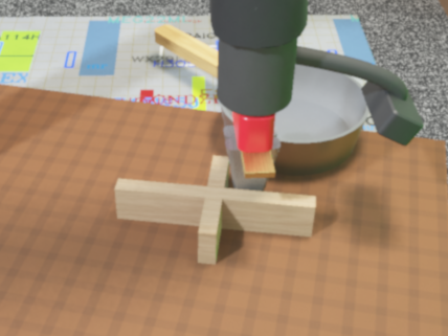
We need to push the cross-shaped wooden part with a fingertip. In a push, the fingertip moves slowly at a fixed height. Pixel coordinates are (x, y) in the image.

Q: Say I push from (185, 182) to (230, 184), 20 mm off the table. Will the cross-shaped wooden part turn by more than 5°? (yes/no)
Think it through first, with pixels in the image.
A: In the image, it goes mostly right.
The center of mass is at (214, 207).
The push's line passes above the center of mass.
Pushing right, above the center of mass, turns it clockwise.
Answer: yes
